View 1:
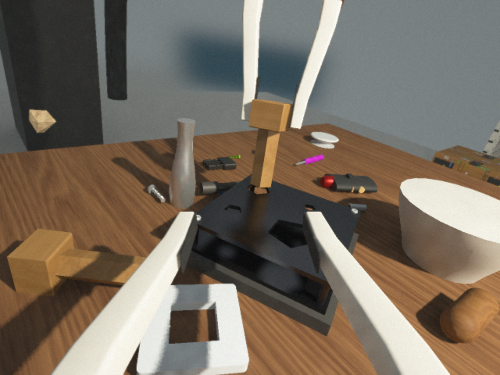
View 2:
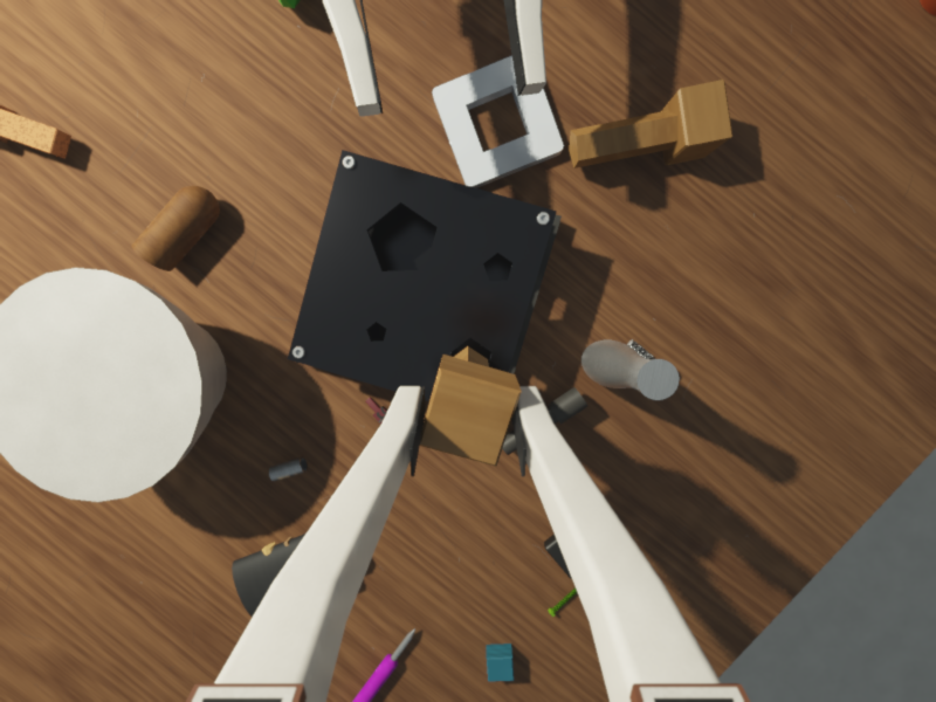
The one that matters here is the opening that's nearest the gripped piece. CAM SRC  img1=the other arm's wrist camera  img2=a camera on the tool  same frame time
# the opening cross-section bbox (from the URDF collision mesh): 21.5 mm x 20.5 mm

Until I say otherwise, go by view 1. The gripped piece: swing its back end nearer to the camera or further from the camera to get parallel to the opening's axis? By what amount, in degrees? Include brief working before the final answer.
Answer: If it were straight, the gripped piece would be seen about 64° from end-on
It's seen about 73° from end-on
Its back end leans 73 - 64 = 9° further from the camera, so its tip points nearer to the camera
=> Nearer, 9°

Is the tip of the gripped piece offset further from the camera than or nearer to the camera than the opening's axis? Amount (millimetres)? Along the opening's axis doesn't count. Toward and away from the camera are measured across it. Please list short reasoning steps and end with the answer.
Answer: Tip at (260, 184), opening at (258, 188)
Gap along the axis ≈ 3.7 mm
Pushed straight in, it lands at (260, 187)
Its miss has a component of 1.2 px further from the camera
Scale that way ≈ 0.46 px/mm
Offset = 1.2 / 0.46 = 2.6 mm
=> Further, 2.6 mm

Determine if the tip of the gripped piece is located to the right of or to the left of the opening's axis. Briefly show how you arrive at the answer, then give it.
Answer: Tip at (260, 184), opening at (258, 188)
Gap along the axis ≈ 3.7 mm
Pushed straight in, it lands at (260, 187)
Its miss has a component of 1.3 px to the right
Scale that way ≈ 1.04 px/mm
Offset = 1.3 / 1.04 = 1.2 mm
=> Right
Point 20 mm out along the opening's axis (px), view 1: (262, 169)
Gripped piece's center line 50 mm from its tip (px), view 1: (269, 132)
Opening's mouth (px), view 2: (470, 360)
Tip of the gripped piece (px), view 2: (468, 365)
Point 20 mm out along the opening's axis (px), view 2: (469, 364)
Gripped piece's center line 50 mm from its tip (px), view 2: (468, 395)
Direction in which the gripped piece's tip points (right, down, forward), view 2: [0.00, -0.21, 0.98]
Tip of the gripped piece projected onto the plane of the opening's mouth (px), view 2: (468, 365)

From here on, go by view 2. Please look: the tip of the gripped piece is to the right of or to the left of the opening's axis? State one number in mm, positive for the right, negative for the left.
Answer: -1.1

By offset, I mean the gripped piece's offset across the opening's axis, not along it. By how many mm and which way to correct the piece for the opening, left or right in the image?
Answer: 1.1 mm right
